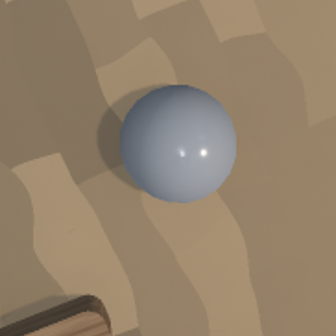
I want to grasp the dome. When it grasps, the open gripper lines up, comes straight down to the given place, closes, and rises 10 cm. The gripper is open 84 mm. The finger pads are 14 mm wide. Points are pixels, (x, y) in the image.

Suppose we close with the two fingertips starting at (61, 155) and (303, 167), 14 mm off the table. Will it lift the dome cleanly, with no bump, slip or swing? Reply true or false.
false
